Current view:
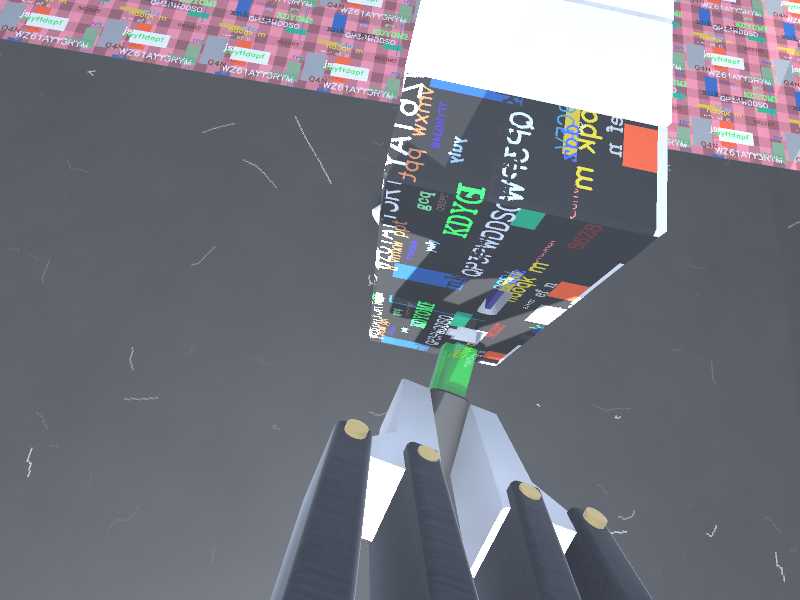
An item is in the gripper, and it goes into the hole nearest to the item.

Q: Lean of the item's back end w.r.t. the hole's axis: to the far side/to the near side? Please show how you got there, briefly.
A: Leading end at [461, 349]
20 mm back along its center line: [442, 413]
If it were straight, that would be at [451, 416]
The difference has a component of 0.5 px to the near side
At about 0.5 px/mm, that's 0.5 / 0.5 = 1.0 mm
Its back end leans asin(1.0 / 20) = 3° that way, so its leading end points to the far side
Answer: Near side
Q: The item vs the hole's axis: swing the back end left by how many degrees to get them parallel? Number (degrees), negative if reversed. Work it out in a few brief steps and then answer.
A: Leading end at [461, 349]
20 mm back along its center line: [442, 413]
If it were straight, that would be at [451, 416]
The difference has a component of 9.1 px left
At about 3.51 px/mm, that's 9.1 / 3.51 = 2.6 mm
Its back end leans asin(2.6 / 20) = 7° that way, so its leading end points right
Answer: -7
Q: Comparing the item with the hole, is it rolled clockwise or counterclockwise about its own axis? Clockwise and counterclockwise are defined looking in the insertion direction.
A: Clockwise
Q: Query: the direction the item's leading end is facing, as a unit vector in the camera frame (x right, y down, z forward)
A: [0.32, -0.88, 0.36]
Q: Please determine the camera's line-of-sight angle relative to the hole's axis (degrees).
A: 73 deg
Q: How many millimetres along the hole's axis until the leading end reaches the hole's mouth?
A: 4.2 mm
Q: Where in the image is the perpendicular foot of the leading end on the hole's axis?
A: [466, 349]
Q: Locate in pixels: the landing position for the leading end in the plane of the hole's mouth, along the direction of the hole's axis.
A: [463, 336]
